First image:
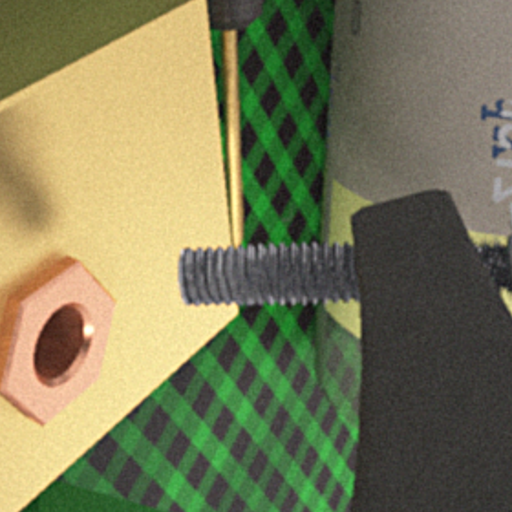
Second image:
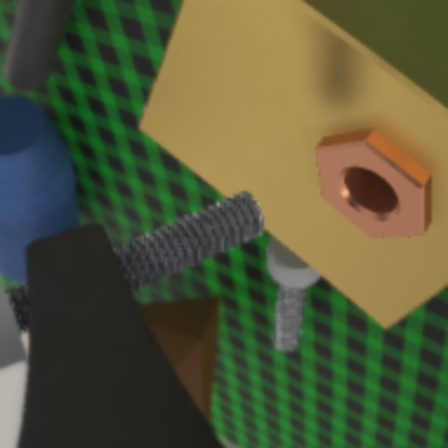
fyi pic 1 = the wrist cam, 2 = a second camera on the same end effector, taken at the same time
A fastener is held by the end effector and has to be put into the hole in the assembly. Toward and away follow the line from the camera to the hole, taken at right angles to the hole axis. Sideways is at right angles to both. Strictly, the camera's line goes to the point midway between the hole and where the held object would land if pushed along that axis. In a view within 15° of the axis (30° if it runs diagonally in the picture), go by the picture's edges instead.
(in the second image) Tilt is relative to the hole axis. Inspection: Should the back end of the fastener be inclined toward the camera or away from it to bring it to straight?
The back end should be inclined 5° toward the camera.

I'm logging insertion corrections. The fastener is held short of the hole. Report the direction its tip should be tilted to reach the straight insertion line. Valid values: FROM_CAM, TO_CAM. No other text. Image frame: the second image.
FROM_CAM

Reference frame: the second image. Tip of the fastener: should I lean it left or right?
Left.

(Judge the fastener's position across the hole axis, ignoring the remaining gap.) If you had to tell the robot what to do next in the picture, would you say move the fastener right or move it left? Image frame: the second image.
I'd say move it right.

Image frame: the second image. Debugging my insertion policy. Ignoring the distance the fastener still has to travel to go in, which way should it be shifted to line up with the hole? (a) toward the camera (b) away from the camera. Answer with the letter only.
a

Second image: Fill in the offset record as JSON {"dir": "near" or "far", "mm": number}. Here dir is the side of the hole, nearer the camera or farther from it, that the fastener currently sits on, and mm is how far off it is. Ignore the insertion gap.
{"dir": "far", "mm": 5}

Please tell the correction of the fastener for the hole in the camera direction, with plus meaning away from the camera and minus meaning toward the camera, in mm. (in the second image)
-5 mm
